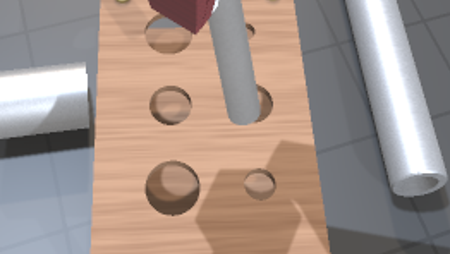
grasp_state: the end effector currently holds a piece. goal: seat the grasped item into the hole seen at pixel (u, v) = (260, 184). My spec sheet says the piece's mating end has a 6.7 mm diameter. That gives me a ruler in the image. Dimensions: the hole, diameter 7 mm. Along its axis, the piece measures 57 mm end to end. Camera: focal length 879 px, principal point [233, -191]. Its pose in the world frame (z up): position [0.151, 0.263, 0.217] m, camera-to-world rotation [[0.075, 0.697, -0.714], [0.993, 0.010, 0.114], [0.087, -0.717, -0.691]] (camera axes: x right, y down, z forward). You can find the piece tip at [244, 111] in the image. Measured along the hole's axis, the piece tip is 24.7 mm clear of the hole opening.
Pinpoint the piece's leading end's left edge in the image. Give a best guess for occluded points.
[227, 110]
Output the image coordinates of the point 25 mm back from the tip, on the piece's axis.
[227, 23]
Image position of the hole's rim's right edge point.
[275, 188]
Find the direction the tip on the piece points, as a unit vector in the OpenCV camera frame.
[0.13, 0.84, 0.53]
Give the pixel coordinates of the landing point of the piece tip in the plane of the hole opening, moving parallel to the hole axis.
[233, 165]
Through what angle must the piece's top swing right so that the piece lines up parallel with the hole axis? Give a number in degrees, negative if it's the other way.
15.0
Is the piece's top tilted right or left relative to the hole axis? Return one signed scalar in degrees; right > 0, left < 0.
-15.0
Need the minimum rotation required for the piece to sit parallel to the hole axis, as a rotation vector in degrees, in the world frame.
[-12, 13, 0]
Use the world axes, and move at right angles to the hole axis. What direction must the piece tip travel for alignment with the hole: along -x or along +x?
+x
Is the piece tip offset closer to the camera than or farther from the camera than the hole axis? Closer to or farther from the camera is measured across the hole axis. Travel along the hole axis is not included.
Farther
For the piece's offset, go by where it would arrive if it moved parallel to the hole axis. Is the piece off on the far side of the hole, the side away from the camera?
Yes
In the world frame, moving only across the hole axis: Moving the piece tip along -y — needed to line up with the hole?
No
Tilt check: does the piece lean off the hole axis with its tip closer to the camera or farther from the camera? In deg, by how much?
Closer, 8.9 degrees
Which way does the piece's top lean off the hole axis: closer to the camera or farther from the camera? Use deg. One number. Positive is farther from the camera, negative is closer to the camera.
8.9
